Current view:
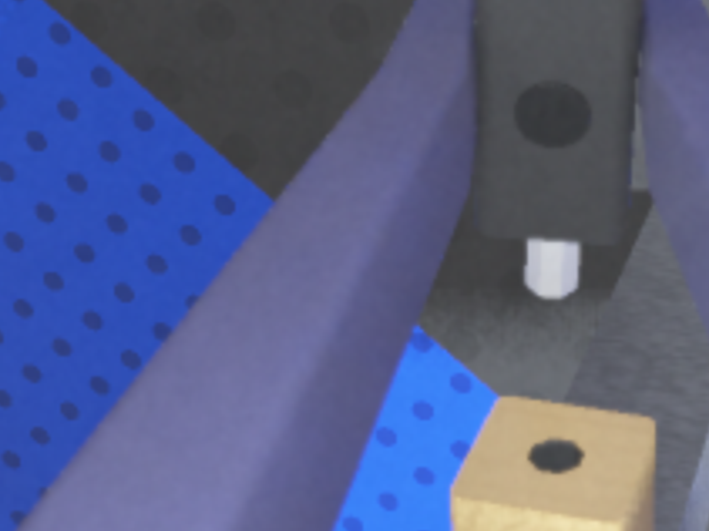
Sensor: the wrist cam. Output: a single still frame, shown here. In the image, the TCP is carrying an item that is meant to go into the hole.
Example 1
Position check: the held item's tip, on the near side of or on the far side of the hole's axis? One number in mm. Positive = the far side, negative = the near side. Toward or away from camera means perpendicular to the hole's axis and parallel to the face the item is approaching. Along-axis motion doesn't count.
-1

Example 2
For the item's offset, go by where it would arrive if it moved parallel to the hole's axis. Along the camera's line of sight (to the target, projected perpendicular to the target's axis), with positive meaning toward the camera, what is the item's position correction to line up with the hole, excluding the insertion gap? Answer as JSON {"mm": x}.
{"mm": -1}
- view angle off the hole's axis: 53.0 degrees
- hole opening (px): [556, 455]
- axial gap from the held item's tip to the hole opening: 23 mm
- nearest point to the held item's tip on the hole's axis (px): [555, 275]
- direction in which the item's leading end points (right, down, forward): [-0.04, 0.84, 0.54]

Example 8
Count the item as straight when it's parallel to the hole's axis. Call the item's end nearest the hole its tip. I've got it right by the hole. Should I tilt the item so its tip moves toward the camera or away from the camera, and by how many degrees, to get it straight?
Tip toward the camera, 10.5°

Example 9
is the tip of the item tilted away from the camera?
yes
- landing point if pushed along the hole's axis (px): [553, 462]

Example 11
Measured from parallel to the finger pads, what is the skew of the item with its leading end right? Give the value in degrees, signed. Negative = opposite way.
-1.5
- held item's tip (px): [552, 281]
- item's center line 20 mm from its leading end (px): [557, 122]

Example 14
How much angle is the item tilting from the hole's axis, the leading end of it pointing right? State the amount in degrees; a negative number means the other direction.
-1.5

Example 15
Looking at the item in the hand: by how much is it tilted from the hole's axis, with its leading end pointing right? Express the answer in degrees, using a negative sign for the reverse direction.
-1.5
